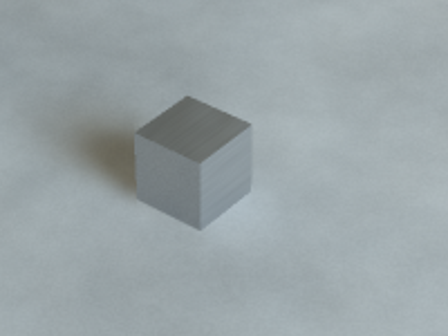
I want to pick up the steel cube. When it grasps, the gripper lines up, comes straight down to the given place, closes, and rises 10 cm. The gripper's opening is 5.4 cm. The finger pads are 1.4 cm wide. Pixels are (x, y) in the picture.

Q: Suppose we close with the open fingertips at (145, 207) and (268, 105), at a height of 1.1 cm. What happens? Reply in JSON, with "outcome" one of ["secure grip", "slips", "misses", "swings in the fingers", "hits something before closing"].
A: {"outcome": "secure grip"}
